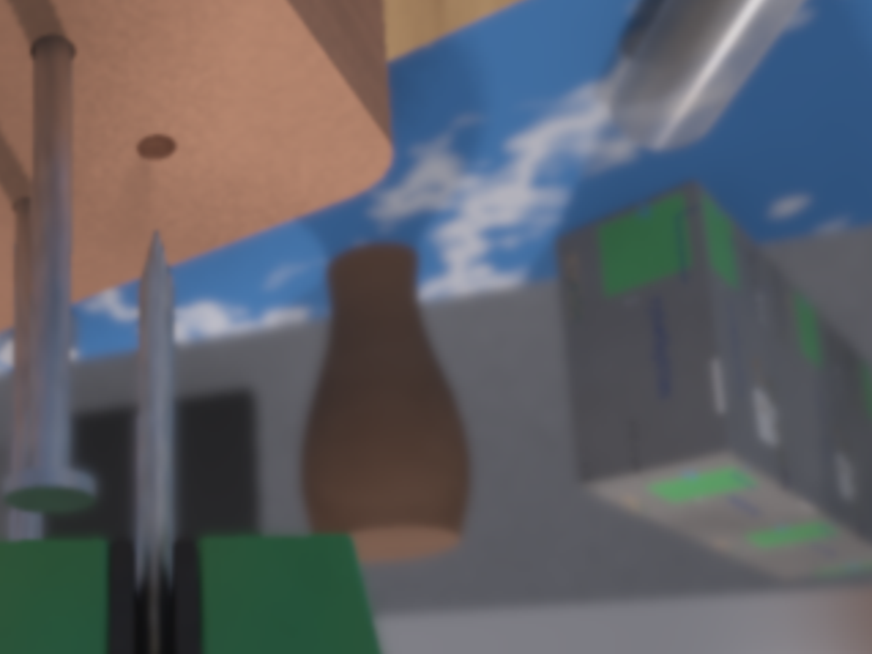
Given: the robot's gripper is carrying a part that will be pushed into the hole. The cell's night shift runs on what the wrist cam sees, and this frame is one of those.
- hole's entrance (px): [156, 147]
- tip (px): [156, 231]
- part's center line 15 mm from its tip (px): [155, 474]
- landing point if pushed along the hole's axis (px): [154, 105]

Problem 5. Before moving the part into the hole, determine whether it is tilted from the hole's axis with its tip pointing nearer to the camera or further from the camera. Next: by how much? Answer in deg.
18 deg nearer

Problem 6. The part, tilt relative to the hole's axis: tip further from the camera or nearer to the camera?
nearer

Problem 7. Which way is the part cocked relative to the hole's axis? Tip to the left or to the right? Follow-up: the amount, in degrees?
1 deg right

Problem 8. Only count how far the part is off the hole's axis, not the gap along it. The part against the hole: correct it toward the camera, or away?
away
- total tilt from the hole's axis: 18 deg
